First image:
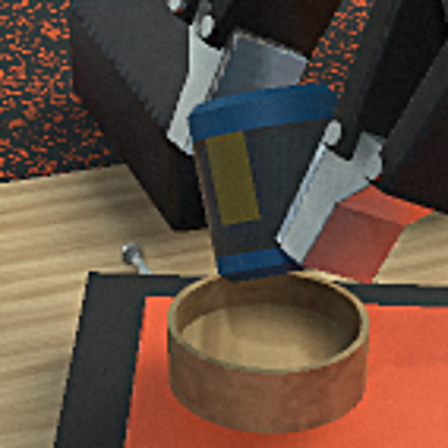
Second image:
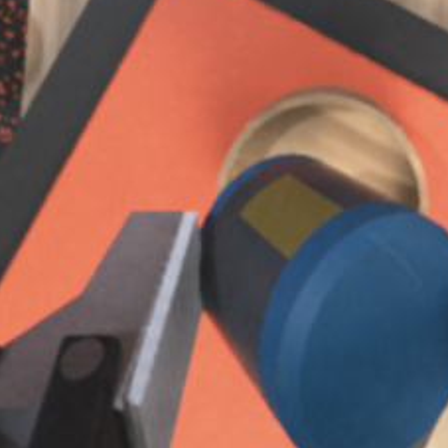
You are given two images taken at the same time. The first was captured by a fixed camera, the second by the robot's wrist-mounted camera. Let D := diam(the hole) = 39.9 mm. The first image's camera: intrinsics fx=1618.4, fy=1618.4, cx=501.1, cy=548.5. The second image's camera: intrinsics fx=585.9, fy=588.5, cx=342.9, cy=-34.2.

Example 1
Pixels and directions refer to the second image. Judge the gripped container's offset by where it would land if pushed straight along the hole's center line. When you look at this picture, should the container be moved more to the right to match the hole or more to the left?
right
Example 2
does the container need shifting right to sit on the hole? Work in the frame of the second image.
yes
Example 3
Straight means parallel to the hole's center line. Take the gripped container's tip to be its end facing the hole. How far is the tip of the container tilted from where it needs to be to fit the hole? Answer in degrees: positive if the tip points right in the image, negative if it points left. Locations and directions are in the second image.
-31°
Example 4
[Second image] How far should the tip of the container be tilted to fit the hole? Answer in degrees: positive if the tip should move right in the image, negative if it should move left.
+31°
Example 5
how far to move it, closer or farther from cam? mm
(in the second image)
closer, 3.0 mm
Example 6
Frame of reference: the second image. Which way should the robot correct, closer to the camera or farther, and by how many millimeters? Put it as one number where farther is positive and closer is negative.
-3.0 mm
